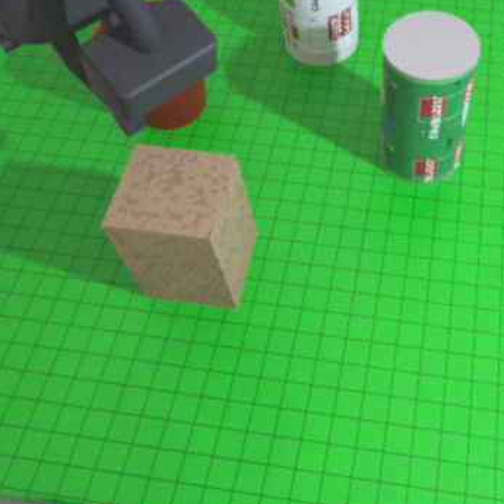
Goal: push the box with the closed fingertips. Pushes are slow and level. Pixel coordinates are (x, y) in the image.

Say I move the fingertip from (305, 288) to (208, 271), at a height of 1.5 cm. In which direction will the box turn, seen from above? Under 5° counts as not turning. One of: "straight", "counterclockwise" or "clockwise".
clockwise
